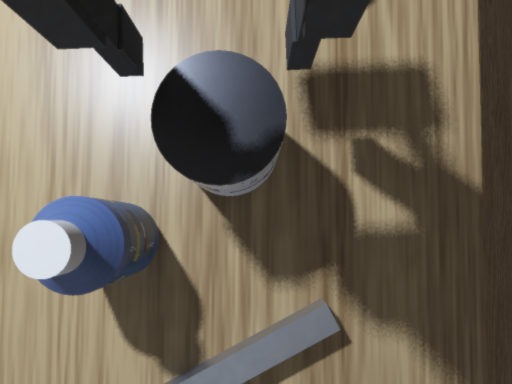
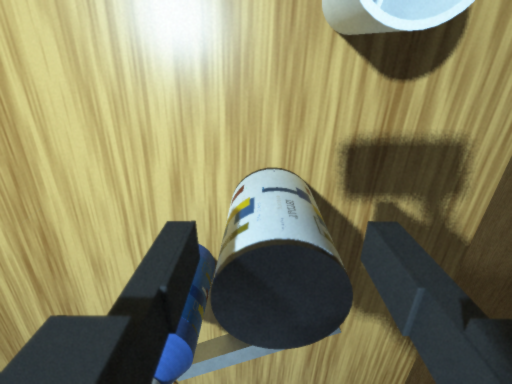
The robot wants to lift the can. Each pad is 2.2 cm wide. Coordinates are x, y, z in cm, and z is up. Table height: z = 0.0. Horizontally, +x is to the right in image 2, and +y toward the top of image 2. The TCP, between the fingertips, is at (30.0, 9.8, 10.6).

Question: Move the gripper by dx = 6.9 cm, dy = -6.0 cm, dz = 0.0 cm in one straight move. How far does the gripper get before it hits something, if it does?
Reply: About 1.2 cm
